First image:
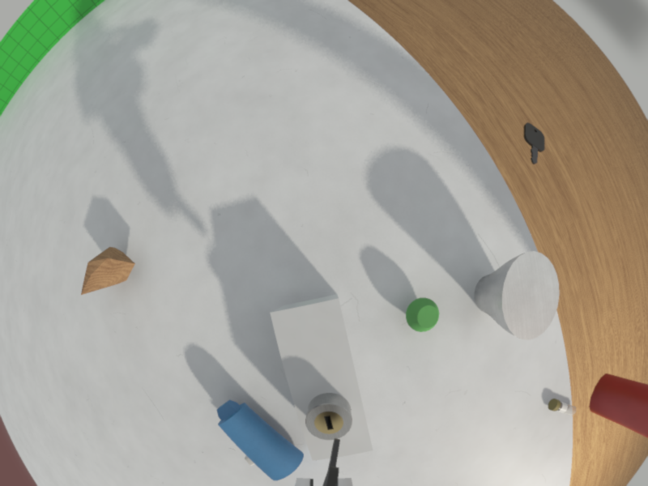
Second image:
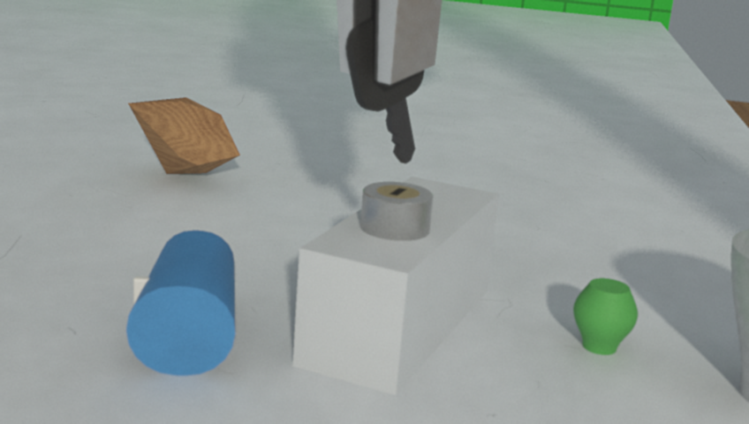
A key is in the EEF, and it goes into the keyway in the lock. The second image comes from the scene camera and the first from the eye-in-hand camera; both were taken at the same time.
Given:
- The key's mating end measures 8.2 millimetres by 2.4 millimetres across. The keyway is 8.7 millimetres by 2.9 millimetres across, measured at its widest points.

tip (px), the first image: (336, 440)
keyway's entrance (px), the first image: (328, 422)
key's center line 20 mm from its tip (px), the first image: (330, 474)
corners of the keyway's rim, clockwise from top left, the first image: (323, 416), (329, 415), (333, 429), (327, 430)
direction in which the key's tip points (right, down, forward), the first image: [0.16, -0.13, 0.98]
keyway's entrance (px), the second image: (398, 191)
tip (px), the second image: (405, 161)
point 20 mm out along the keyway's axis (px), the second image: (403, 132)
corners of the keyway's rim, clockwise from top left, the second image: (388, 194), (399, 187), (407, 189), (397, 196)
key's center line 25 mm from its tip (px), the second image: (391, 88)
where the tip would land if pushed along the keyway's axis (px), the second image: (402, 196)
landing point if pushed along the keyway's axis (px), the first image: (336, 427)
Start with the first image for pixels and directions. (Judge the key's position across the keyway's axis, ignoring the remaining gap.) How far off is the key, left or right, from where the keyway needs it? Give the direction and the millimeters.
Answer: 3.7 mm right
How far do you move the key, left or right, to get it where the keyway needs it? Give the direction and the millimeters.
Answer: 3.7 mm left
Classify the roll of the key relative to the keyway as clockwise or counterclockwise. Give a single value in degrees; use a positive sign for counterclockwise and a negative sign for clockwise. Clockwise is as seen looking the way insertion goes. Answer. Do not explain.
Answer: -22
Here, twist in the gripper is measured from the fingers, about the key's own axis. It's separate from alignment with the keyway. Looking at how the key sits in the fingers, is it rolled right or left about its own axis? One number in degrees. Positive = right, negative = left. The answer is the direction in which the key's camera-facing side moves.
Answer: 8
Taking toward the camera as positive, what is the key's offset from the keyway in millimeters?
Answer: -3.0 mm
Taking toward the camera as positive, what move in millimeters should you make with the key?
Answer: 3.0 mm
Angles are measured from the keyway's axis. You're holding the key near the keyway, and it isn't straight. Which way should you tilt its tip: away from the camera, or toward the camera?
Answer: away
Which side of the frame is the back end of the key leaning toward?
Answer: Left
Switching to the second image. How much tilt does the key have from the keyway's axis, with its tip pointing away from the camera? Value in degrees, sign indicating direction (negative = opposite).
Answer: 10
